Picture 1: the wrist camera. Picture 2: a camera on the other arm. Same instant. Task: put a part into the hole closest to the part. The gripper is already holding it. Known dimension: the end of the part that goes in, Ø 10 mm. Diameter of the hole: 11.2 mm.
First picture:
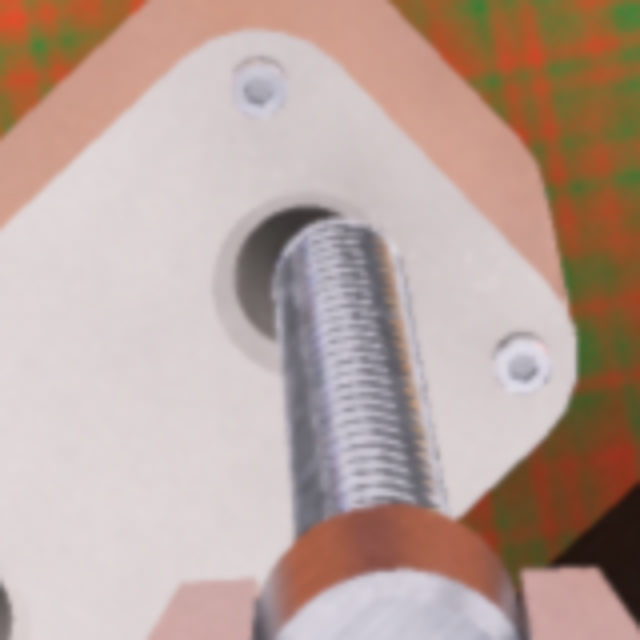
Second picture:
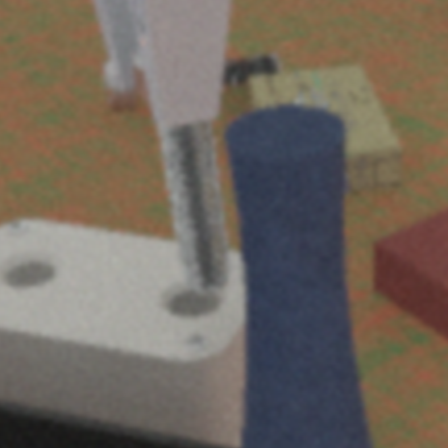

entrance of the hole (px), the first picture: (306, 285)
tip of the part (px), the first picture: (339, 278)
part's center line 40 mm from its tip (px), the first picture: (378, 573)
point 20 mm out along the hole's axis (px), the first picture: (301, 396)
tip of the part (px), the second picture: (208, 279)
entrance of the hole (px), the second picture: (193, 297)
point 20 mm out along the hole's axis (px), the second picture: (185, 215)
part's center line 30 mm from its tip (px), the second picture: (189, 157)
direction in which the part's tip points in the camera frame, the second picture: [0.03, 0.82, 0.57]
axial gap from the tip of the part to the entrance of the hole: 5.3 mm
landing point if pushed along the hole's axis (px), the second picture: (210, 300)
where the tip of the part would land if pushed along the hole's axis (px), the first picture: (340, 252)
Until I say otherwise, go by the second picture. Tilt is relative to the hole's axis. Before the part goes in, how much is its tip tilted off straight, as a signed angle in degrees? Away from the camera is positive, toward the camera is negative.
+5°
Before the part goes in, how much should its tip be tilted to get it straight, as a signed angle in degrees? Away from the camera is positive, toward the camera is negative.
-5°
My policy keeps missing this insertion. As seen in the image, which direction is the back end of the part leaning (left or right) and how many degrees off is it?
Left, 2 degrees
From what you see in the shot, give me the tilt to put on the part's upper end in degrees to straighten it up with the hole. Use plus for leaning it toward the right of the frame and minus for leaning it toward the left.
2°
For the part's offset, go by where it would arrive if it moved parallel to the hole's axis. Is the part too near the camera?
Yes
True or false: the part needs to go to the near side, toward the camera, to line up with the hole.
False
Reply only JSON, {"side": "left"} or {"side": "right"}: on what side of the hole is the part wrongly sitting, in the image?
{"side": "right"}
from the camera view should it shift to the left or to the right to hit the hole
to the left
